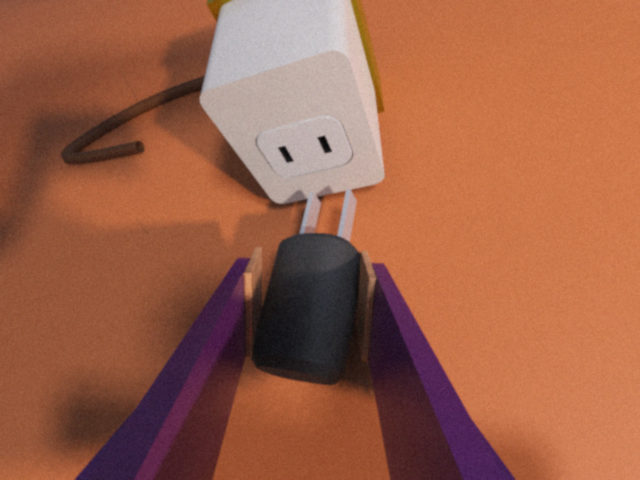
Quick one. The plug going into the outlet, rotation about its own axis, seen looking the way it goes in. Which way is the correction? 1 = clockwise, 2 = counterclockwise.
1
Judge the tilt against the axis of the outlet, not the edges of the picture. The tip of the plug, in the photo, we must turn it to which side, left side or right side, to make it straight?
left
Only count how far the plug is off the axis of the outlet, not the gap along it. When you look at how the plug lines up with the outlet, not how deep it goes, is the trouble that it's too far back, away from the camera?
Yes
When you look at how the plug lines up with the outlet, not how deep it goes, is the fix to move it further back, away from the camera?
No
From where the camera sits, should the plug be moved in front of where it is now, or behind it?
in front
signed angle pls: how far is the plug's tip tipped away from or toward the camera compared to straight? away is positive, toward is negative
-4°
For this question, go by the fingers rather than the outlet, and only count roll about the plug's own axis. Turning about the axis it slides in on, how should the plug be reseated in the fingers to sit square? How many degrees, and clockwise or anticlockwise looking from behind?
24 degrees clockwise
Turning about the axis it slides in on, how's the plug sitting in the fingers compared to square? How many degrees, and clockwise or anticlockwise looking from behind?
24 degrees anticlockwise
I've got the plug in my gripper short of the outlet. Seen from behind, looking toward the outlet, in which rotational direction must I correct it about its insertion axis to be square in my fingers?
Clockwise
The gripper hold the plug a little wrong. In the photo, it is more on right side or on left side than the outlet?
Right side
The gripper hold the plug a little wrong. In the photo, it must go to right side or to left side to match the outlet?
Left side
